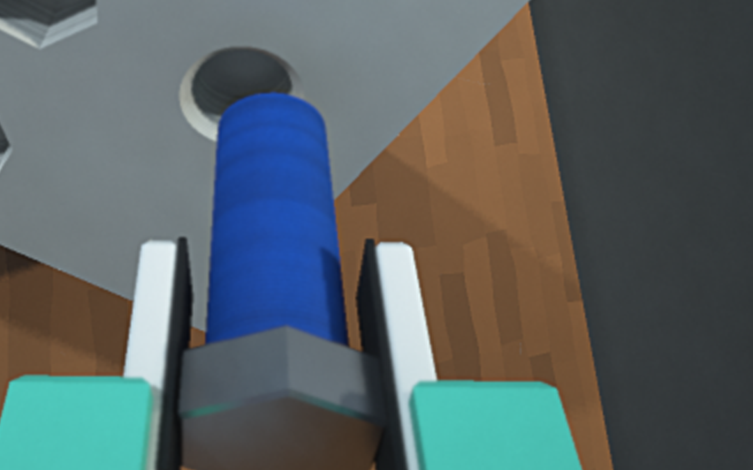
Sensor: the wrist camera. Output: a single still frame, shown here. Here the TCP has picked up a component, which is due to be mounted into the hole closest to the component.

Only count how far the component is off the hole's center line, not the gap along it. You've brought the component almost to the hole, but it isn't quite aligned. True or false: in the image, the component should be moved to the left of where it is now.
True
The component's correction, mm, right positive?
-5 mm
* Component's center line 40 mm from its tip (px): (277, 389)
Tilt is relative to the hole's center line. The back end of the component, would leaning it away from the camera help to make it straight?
No
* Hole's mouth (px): (241, 98)
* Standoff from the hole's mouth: 12 mm
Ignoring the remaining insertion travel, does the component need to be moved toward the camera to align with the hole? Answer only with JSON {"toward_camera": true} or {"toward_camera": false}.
{"toward_camera": false}
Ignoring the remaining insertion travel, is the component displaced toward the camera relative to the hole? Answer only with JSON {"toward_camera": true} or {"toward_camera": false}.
{"toward_camera": true}
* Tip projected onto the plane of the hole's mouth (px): (270, 87)
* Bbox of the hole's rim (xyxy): [190, 56, 293, 137]
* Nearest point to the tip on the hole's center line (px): (240, 143)
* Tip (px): (271, 131)
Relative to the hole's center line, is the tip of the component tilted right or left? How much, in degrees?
0 degrees
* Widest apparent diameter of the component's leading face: 108 px
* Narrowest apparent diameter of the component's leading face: 74 px
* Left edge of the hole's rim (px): (190, 98)
